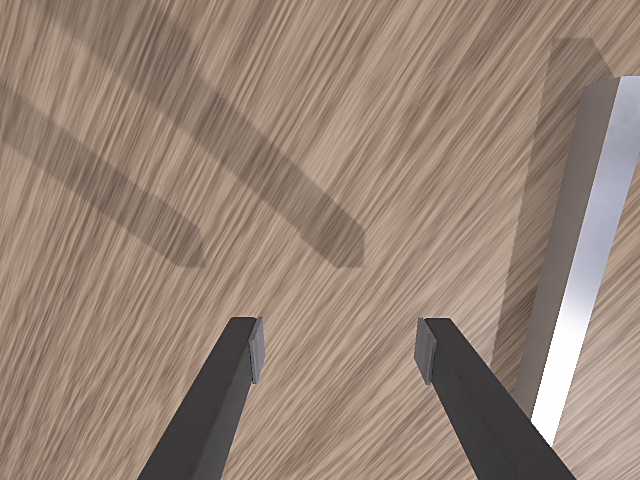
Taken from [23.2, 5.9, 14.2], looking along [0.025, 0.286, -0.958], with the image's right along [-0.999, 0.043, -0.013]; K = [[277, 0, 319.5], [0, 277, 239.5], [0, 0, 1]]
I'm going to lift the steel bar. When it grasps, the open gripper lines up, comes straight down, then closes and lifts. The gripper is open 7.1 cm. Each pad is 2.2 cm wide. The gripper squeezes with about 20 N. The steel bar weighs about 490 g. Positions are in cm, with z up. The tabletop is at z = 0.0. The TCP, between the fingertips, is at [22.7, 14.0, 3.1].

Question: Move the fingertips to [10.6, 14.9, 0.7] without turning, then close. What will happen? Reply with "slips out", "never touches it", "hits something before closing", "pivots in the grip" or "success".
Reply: success

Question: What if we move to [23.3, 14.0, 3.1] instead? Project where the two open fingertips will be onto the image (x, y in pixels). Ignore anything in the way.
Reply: [251, 337] and [402, 337]

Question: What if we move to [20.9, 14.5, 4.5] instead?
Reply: [302, 364] and [469, 365]

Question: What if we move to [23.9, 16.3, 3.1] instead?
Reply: [245, 376] and [388, 377]

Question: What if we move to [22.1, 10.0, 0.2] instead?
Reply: [279, 237] and [413, 237]
